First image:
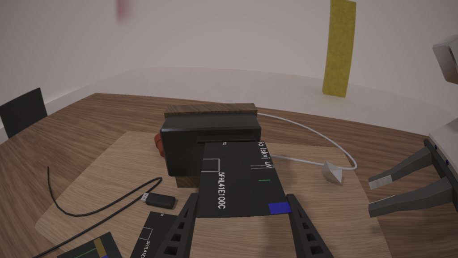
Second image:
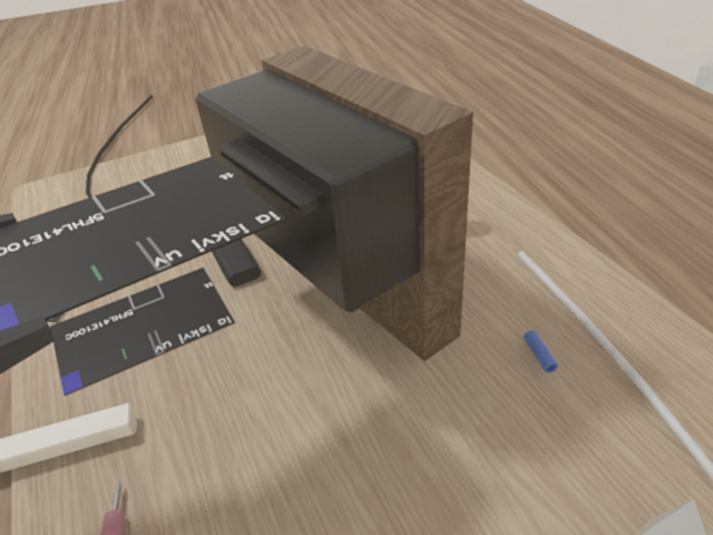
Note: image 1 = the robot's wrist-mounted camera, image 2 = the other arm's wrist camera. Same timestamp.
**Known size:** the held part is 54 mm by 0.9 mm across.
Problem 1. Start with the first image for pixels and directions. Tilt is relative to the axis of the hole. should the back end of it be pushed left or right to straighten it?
right
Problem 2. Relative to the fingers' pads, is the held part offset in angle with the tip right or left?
left
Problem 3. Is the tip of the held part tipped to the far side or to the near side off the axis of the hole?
far side
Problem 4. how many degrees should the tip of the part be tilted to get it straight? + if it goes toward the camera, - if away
+2.8°
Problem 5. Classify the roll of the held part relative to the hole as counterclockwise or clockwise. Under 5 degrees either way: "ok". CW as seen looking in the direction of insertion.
ok
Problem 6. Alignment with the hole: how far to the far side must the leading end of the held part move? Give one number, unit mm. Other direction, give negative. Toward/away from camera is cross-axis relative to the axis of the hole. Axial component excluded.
+3.1
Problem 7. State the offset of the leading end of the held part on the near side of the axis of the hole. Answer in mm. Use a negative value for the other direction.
+3.1
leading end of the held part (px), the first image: (235, 142)
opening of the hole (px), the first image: (226, 142)
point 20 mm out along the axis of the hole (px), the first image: (227, 154)
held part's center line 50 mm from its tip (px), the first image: (239, 176)
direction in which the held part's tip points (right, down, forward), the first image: [-0.05, -0.43, 0.90]
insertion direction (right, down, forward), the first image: [-0.08, -0.46, 0.88]
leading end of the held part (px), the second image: (245, 185)
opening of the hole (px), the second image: (256, 178)
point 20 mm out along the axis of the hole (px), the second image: (206, 200)
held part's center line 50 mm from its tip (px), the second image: (98, 240)
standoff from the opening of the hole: 7.9 mm
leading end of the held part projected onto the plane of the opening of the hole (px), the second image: (265, 176)
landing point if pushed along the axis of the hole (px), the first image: (234, 138)
